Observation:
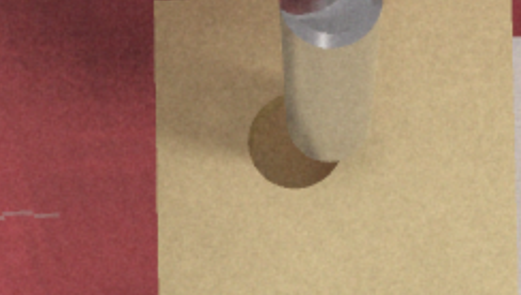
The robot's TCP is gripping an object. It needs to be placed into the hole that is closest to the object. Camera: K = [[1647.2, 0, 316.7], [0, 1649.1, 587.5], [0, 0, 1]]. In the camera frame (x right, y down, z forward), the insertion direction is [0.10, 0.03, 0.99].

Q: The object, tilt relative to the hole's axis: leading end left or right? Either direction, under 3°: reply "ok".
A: left
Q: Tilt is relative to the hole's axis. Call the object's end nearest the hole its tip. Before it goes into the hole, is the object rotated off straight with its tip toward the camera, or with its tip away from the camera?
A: It's rotated with its tip away from the camera.
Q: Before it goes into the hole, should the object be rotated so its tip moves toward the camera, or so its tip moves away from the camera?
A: It should be rotated so its tip moves toward the camera.
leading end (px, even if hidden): (328, 122)
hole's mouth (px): (296, 140)
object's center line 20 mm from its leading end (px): (329, 57)
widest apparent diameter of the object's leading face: 67 px
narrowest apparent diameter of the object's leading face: 66 px
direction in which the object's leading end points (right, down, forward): [0.00, 0.03, 1.00]
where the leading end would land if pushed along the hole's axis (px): (331, 131)
